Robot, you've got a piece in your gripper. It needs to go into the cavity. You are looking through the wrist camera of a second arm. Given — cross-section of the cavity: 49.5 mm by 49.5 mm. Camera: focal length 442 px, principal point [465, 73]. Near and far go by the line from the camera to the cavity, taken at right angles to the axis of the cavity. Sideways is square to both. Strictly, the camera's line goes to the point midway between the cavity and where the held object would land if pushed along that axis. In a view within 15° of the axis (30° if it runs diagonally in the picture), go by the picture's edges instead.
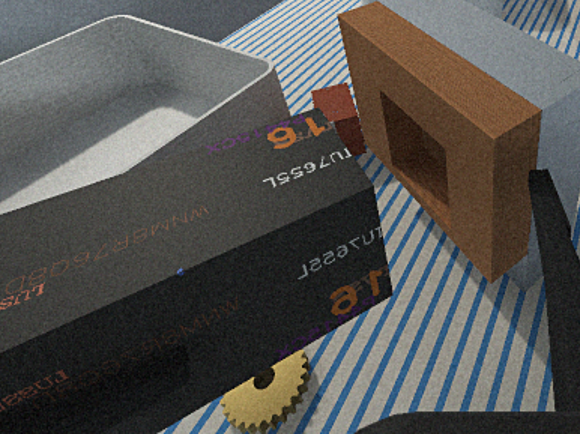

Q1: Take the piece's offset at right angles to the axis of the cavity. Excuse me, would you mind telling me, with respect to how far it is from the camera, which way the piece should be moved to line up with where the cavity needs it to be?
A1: Farther from the camera
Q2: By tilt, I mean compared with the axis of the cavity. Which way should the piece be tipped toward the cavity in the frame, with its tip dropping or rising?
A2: rising
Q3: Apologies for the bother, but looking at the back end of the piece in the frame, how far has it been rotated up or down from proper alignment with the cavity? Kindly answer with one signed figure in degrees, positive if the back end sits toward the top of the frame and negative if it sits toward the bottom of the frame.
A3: +6°
